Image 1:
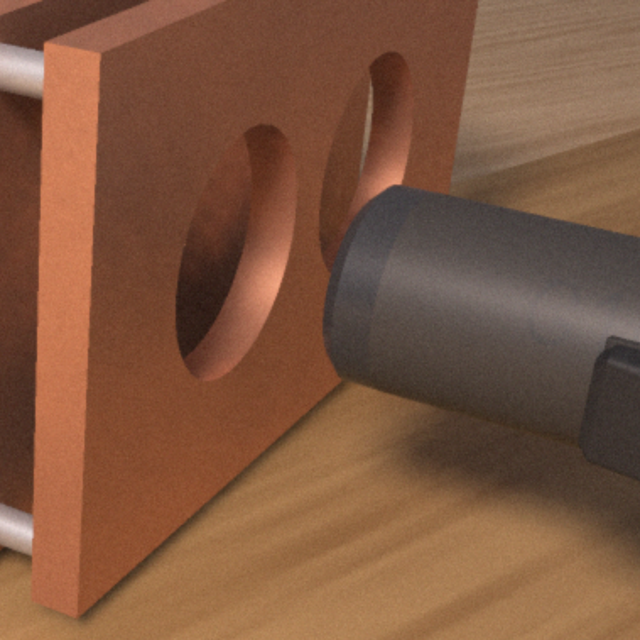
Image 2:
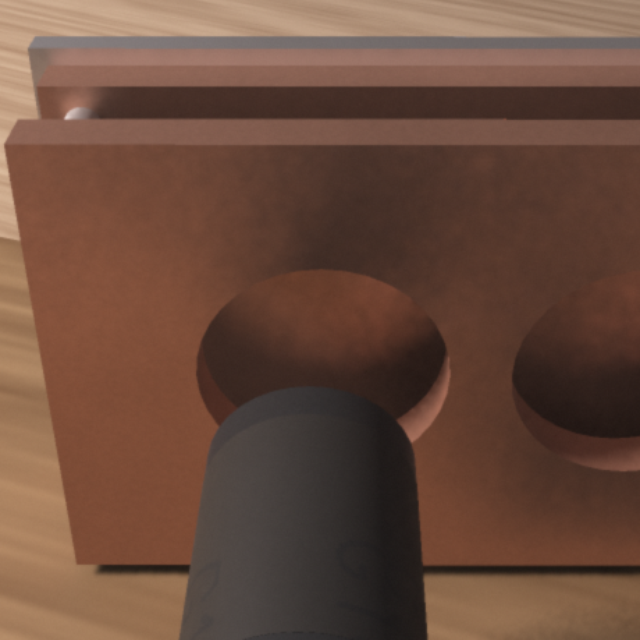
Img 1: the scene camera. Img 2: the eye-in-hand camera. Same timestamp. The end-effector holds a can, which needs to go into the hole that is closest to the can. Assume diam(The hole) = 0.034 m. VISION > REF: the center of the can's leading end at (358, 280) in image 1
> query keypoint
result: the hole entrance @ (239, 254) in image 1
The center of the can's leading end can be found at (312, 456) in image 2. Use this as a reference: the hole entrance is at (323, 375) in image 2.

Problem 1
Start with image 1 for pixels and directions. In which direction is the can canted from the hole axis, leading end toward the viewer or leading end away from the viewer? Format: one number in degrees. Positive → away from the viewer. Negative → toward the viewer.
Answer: -0.1
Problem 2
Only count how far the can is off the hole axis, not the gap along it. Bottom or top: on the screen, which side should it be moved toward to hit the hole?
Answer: bottom
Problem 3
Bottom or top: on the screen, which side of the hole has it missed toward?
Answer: top
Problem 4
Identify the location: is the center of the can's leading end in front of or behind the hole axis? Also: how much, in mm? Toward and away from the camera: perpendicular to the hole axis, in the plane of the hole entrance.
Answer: in front, 1.3 mm
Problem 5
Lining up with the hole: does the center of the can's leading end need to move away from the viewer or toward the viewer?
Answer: away
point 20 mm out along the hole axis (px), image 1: (382, 291)
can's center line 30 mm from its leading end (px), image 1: (598, 341)
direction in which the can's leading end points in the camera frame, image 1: [-0.84, -0.29, 0.46]
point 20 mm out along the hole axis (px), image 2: (319, 480)
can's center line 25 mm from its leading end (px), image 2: (305, 623)
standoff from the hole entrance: 17.1 mm
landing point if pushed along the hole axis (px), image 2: (315, 369)
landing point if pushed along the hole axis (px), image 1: (236, 249)
